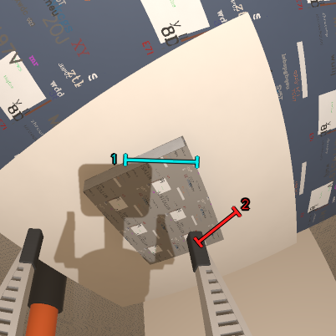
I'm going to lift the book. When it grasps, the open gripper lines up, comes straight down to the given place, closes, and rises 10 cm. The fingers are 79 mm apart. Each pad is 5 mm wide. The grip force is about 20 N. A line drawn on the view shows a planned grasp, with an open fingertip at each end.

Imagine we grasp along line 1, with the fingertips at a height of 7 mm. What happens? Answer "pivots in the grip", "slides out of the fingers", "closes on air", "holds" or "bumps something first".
slides out of the fingers
